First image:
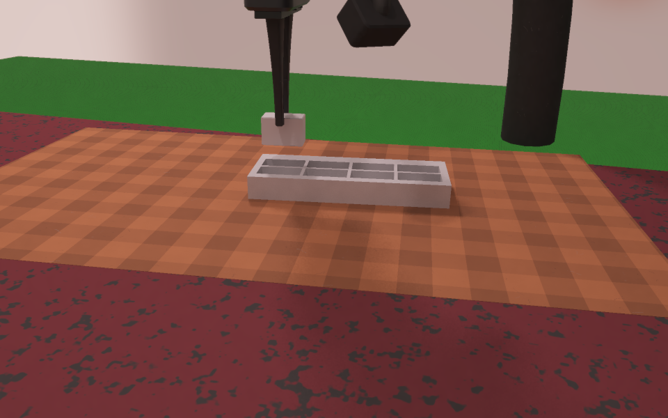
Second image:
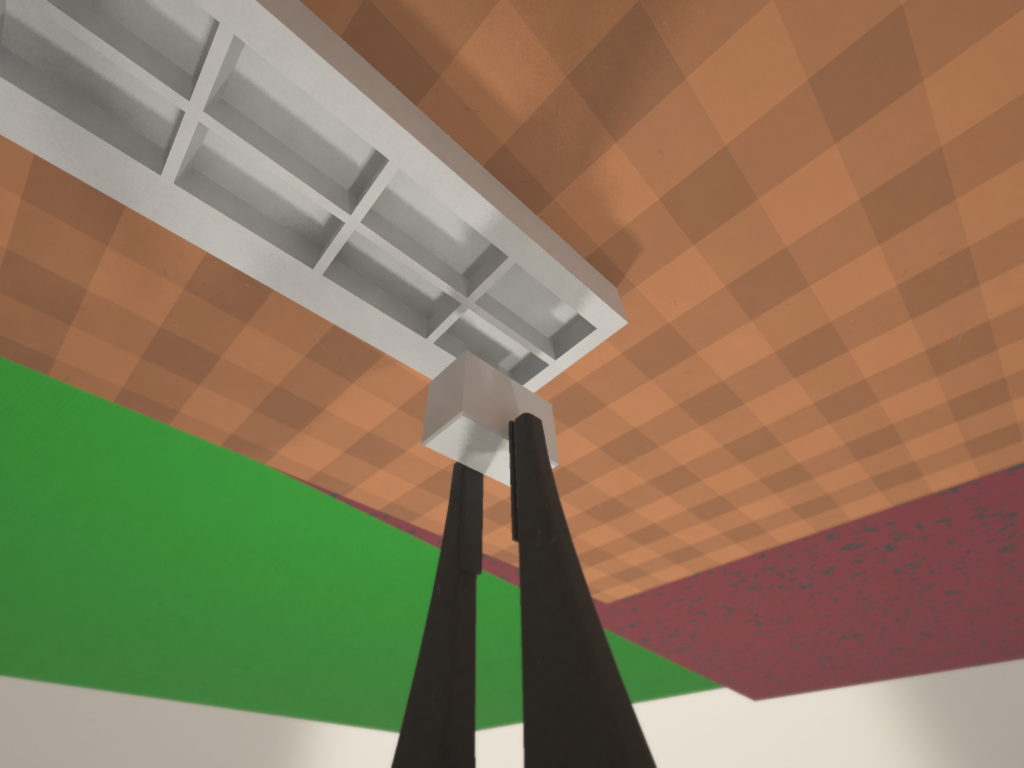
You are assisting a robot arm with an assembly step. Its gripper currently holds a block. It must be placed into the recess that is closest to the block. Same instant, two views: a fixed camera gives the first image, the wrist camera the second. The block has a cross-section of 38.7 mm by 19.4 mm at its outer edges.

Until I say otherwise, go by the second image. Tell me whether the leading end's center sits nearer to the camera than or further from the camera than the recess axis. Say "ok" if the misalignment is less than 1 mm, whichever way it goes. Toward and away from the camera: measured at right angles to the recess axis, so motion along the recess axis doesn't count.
ok
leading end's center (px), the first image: [283, 143]
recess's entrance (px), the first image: [284, 162]
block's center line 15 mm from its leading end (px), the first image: [283, 127]
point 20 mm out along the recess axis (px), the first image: [283, 142]
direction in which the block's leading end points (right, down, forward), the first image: [-0.02, 0.92, 0.39]
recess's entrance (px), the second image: [492, 354]
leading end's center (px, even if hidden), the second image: [492, 392]
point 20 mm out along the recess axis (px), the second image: [492, 393]
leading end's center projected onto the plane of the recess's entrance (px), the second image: [492, 354]
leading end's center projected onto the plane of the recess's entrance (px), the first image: [284, 162]
